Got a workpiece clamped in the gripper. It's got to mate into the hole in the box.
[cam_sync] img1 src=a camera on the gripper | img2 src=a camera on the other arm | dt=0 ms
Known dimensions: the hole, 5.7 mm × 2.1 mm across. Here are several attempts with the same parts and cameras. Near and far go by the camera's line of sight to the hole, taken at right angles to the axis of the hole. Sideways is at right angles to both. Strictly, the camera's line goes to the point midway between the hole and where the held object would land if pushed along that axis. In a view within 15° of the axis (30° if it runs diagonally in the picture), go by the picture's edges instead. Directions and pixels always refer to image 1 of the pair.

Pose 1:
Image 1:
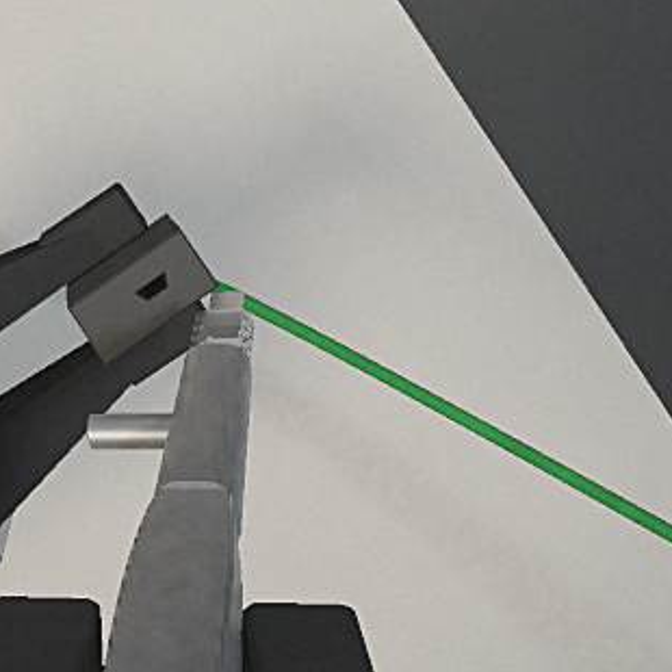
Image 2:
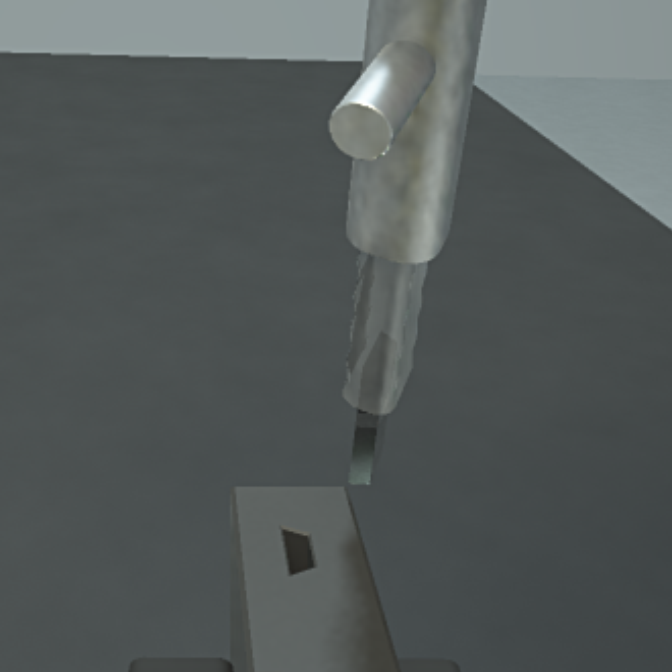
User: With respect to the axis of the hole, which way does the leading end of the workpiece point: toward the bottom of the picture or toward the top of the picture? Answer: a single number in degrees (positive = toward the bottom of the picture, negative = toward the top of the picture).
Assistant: -9.4
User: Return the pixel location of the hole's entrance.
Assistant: (153, 288)

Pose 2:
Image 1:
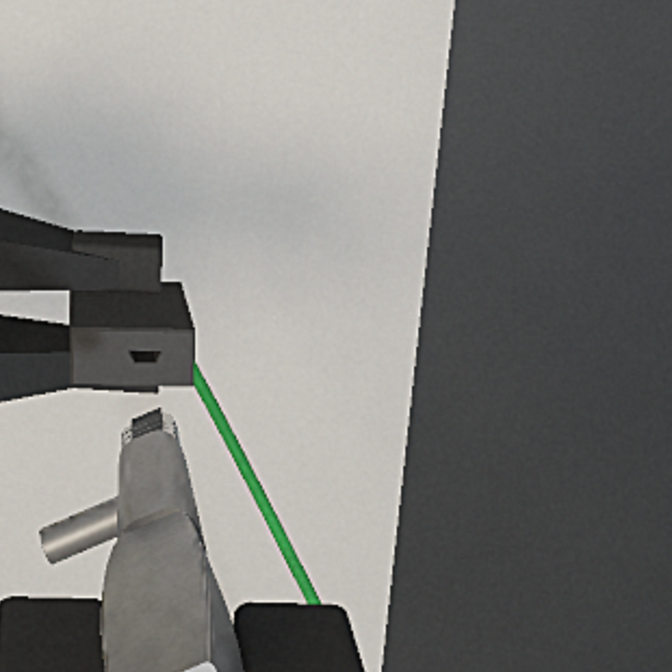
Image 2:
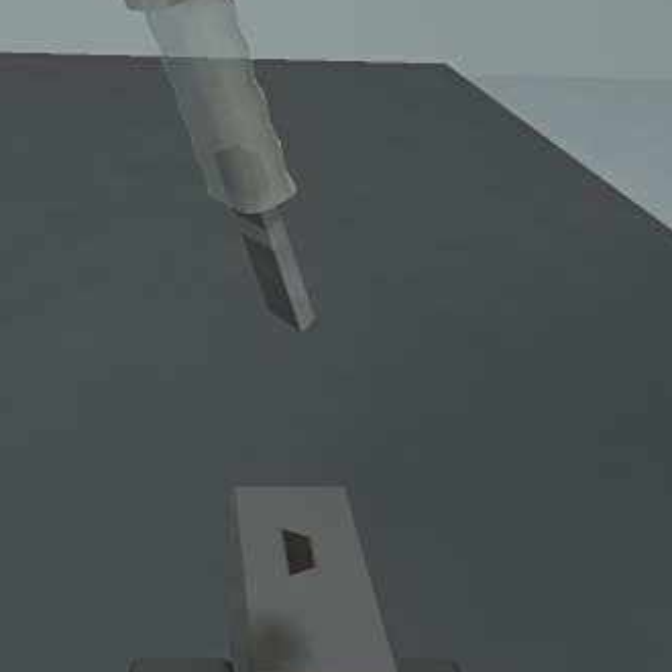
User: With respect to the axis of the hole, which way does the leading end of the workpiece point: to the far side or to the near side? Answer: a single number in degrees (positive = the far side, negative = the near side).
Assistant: 18.5
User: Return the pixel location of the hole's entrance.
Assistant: (145, 357)

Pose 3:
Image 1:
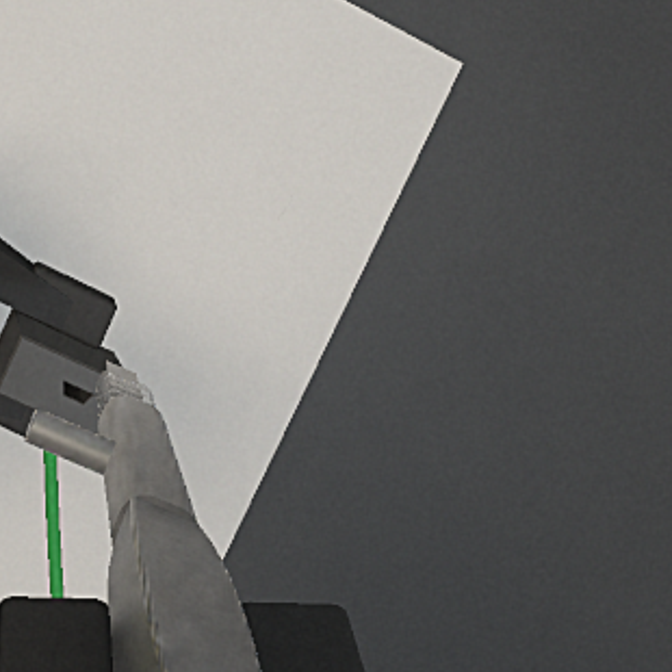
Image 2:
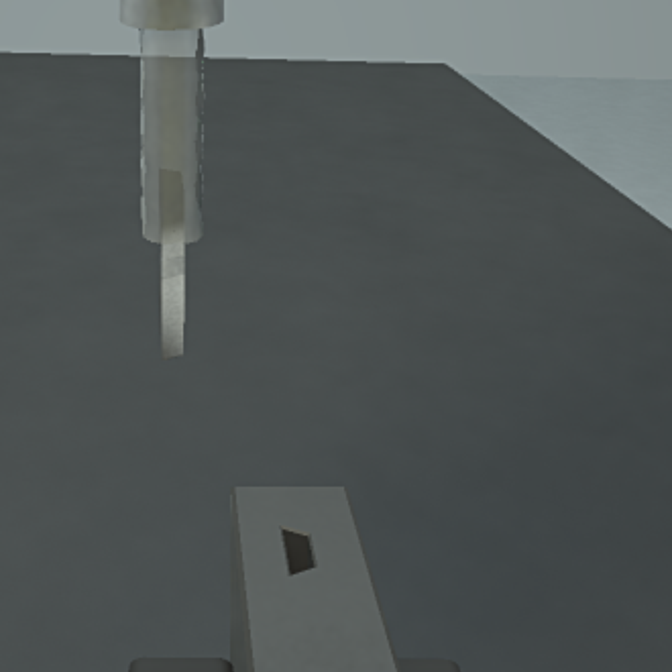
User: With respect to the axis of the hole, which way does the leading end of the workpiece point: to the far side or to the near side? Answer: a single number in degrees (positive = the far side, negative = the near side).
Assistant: 4.6
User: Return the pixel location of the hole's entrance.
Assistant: (76, 393)
